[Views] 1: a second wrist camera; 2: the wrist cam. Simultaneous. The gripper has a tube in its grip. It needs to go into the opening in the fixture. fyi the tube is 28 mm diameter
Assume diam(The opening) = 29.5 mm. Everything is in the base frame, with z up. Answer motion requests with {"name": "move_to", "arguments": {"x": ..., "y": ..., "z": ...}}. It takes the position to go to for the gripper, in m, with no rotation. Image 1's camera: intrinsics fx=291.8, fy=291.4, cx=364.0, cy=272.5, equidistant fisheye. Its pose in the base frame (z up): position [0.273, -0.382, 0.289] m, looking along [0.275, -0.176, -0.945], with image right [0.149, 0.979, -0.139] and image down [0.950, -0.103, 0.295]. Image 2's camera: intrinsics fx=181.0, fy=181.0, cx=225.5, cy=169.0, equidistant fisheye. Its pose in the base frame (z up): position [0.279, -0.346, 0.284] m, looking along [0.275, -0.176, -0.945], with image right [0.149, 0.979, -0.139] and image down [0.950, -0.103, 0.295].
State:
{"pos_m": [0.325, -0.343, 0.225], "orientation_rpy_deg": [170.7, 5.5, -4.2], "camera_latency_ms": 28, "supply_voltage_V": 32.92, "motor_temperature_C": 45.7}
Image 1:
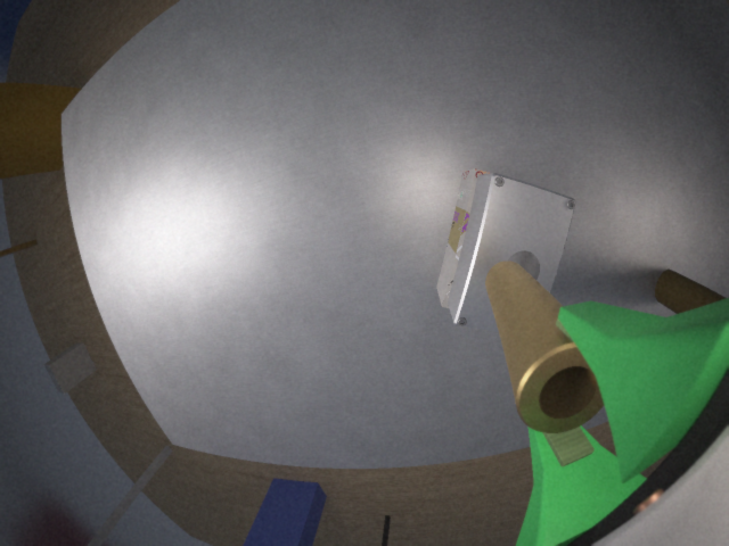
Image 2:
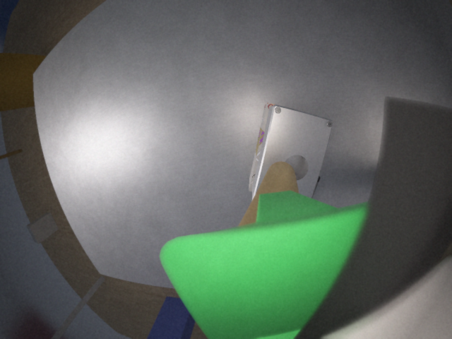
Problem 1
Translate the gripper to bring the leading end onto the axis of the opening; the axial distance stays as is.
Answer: {"name": "move_to", "arguments": {"x": 0.327, "y": -0.322, "z": 0.225}}
